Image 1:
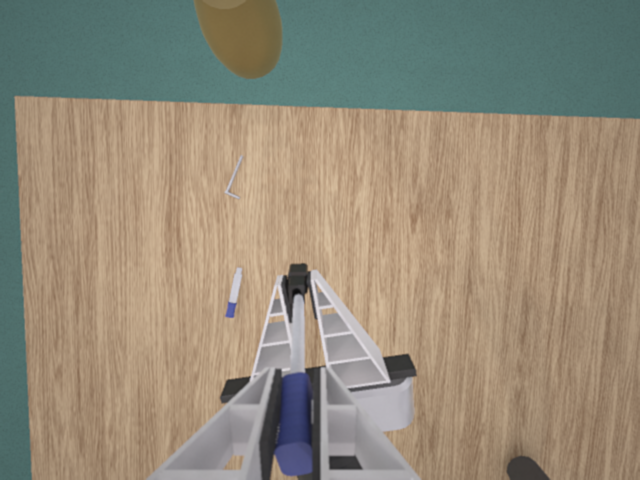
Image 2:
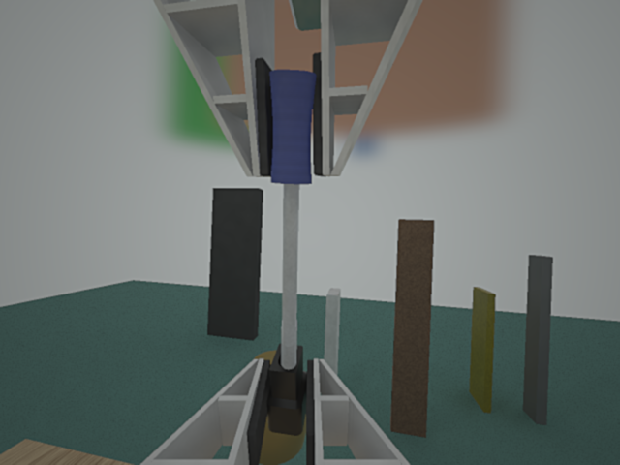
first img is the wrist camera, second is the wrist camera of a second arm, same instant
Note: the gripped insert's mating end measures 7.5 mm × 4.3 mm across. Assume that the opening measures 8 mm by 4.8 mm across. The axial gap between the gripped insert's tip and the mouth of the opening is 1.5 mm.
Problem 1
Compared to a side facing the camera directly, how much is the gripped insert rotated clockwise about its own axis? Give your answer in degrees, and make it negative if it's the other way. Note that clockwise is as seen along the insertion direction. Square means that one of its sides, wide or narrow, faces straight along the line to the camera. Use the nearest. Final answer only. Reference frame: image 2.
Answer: 2.2
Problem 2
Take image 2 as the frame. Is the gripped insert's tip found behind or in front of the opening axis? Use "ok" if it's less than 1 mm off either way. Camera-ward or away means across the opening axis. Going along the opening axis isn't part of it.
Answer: in front
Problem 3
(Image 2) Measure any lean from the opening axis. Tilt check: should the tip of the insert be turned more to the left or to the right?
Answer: right
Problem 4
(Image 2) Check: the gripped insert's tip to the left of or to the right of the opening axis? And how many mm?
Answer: right, 0.5 mm
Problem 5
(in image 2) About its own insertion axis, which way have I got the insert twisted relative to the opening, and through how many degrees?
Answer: Counterclockwise, through 10.2 degrees.
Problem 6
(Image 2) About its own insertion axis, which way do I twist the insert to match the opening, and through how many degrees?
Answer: Clockwise, through 10.2 degrees.
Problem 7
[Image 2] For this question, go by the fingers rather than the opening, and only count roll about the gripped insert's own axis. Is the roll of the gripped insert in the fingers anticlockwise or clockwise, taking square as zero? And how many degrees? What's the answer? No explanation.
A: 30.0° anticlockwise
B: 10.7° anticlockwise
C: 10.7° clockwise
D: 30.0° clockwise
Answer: B
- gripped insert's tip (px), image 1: (299, 300)
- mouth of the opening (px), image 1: (296, 294)
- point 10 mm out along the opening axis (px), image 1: (295, 306)
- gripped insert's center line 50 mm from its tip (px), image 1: (297, 381)
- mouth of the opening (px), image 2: (287, 357)
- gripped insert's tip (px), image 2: (289, 359)
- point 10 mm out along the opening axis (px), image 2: (286, 329)
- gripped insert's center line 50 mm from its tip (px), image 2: (291, 190)
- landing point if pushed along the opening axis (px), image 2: (289, 364)
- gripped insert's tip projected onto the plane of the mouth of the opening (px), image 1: (299, 298)
